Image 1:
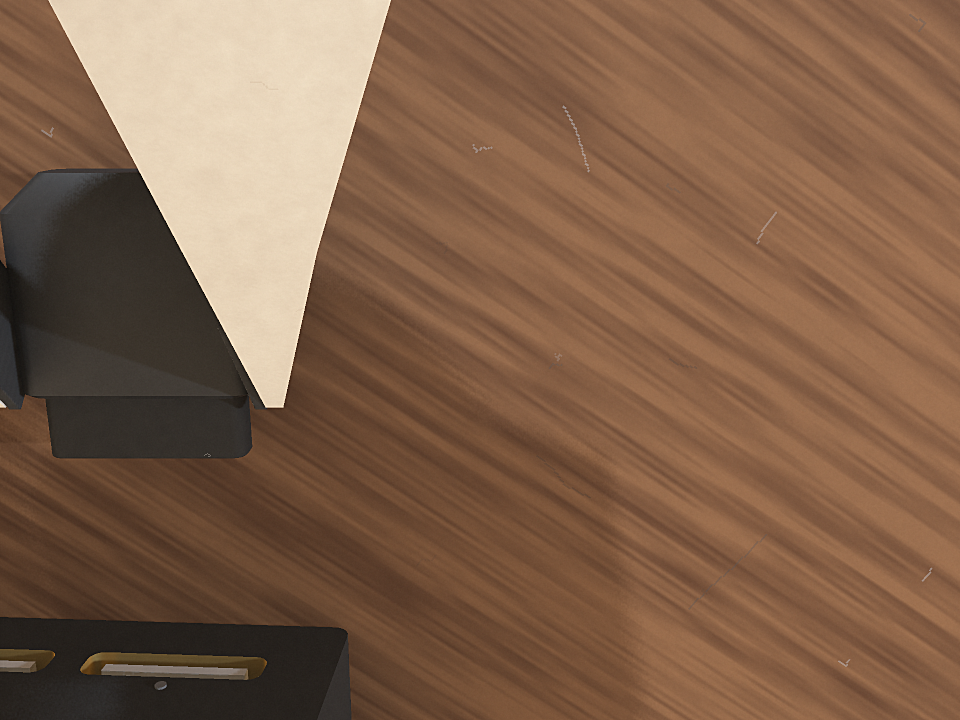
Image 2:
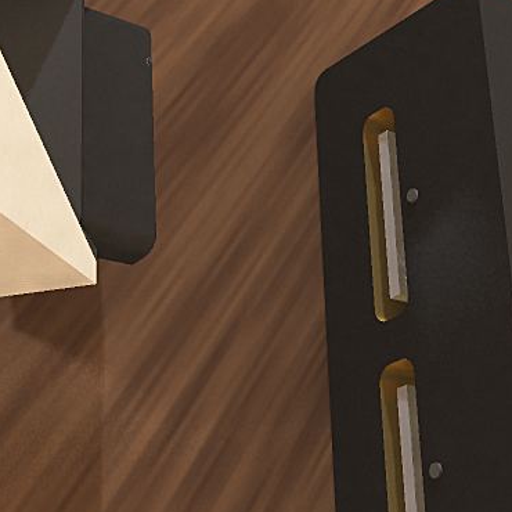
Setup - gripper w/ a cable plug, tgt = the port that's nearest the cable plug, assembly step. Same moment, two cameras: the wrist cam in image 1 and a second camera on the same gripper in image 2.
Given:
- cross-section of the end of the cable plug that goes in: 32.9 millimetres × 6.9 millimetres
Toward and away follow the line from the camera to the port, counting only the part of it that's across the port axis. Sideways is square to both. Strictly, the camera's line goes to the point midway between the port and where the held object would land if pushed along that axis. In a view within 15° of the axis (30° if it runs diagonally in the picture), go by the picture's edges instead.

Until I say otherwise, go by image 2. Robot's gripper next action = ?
Roll the cable plug 3 degrees clockwise, as seen from its tail end. Then slide it straight in.
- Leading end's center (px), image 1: (153, 451)
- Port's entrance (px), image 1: (174, 665)
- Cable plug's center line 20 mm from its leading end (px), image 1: (142, 337)
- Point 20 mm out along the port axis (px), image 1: (164, 565)
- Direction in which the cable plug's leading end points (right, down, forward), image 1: [0.00, 0.96, 0.27]
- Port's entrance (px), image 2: (384, 211)
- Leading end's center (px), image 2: (139, 142)
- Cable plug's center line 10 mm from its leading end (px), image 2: (68, 122)
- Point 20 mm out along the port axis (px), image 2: (275, 180)
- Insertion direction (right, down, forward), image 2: [0.70, 0.26, 0.67]
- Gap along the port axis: 41.3 mm
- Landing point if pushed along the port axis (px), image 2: (384, 210)
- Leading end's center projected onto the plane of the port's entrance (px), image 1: (174, 665)

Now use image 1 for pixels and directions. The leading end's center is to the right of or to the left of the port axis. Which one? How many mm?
0.1 mm right
